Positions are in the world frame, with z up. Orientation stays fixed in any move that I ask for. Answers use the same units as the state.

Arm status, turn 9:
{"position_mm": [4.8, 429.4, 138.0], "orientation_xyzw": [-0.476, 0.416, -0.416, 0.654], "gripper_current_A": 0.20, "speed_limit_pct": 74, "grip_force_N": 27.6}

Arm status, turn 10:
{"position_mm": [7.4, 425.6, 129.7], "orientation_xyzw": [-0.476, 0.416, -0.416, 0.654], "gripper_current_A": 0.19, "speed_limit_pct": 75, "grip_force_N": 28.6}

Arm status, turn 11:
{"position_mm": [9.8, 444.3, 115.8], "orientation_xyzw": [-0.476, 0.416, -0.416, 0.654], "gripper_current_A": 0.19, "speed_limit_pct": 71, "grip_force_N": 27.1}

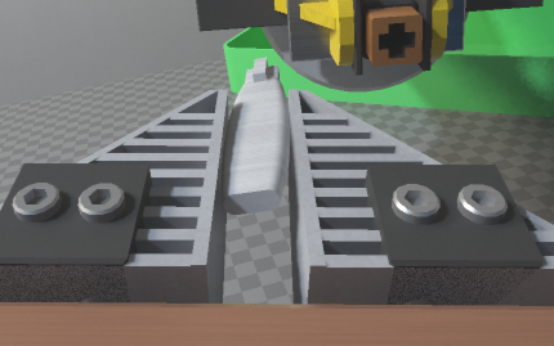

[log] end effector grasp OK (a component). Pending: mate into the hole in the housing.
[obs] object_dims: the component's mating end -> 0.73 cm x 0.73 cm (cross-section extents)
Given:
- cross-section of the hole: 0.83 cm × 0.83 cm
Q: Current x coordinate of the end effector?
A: 9.8
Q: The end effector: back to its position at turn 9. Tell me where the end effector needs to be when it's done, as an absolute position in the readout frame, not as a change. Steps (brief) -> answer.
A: Now at [9.8, 444.3, 115.8]
Move by [-5.0, -14.9, 22.2]
x: 9.8 - 5.0 = 4.8
y: 444.3 - 14.9 = 429.4
z: 115.8 + 22.2 = 138.0
So: [4.8, 429.4, 138.0]
